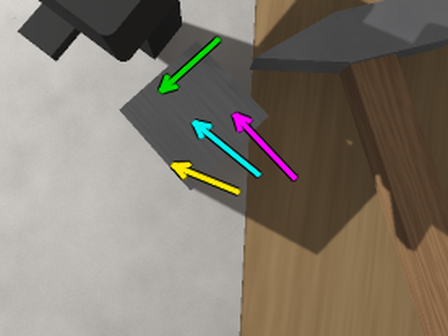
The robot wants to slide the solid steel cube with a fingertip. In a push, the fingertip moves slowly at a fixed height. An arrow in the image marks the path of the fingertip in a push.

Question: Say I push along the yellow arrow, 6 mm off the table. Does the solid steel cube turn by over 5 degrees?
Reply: Yes
